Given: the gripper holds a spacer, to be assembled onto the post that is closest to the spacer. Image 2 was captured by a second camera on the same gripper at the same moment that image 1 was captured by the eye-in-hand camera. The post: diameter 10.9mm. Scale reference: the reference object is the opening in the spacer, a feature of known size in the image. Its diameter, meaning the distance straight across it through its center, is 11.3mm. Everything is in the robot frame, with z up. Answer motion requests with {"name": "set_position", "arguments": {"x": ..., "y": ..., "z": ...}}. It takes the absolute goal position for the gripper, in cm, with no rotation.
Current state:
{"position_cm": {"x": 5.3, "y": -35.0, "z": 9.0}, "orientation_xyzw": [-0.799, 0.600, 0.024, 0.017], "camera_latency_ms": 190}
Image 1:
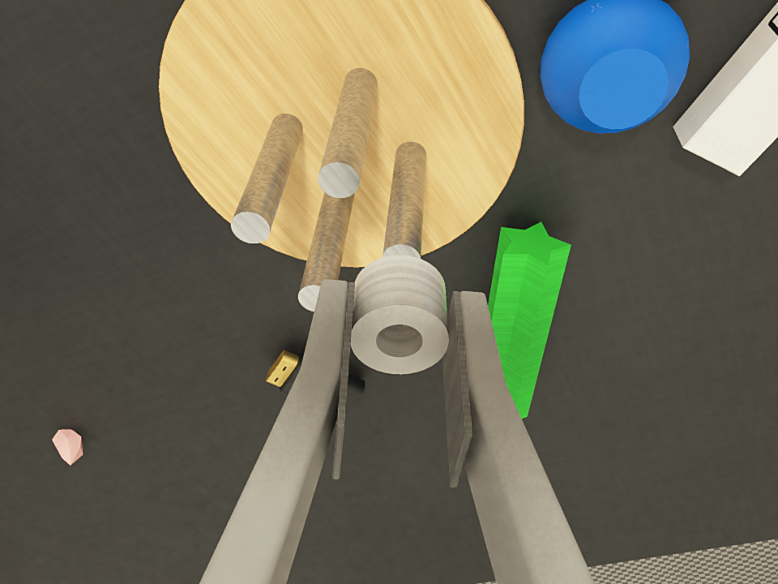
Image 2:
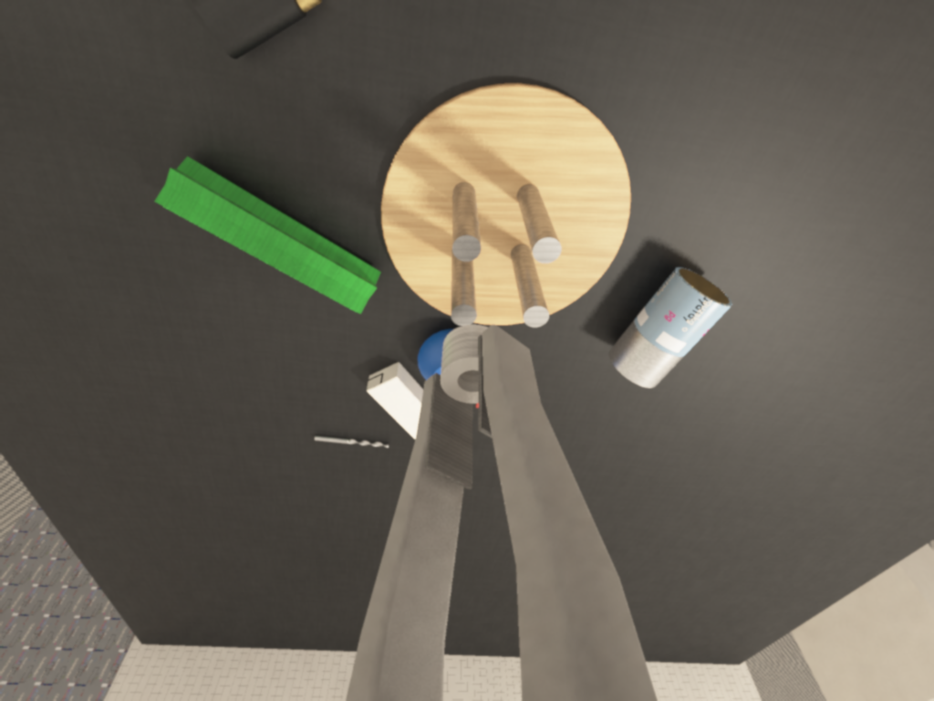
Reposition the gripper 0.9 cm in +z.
{"name": "set_position", "arguments": {"x": 5.3, "y": -35.0, "z": 9.9}}
